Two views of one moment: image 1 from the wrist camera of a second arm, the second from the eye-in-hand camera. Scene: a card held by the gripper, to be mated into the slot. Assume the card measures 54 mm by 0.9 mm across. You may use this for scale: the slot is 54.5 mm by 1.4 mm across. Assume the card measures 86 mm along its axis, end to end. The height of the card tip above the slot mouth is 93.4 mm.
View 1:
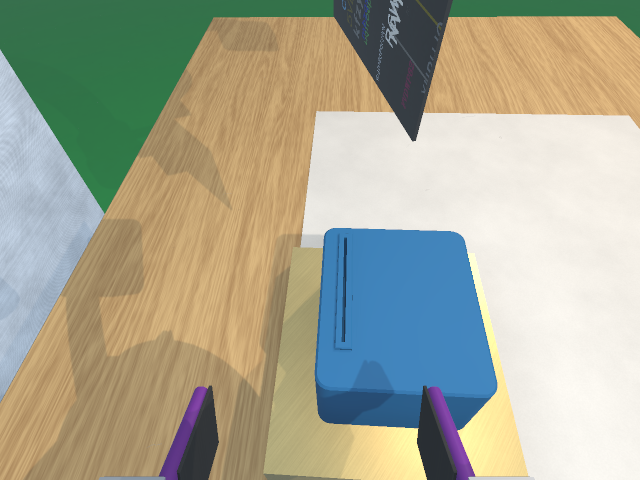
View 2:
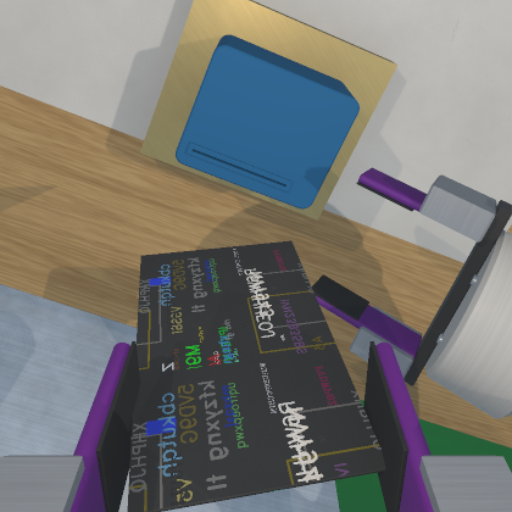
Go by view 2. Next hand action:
Swing the card's rear end 11 degrees left and 3 degrees closer to the camera, pivoting on its tip. Turn it 23 degrees clockwise, as seen from its rear end. Shift the card 6 mm right and 6 mm farther from the camera. Then slide it straight in.
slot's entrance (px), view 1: x=344, y=284
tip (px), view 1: x=369, y=71
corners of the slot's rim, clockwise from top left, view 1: x=344, y=238, x=347, y=238, x=345, y=339, x=341, y=339
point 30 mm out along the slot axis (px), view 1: x=346, y=240
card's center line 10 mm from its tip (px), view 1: x=373, y=36
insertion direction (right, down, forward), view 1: [0.02, 0.64, 0.77]
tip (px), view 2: x=218, y=248
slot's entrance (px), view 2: x=239, y=168
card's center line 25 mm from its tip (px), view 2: x=226, y=294
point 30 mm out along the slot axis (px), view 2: x=238, y=191
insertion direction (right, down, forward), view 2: [0.00, -0.36, 0.93]
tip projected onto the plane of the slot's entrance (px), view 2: x=230, y=156
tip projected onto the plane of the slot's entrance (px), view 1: x=354, y=271
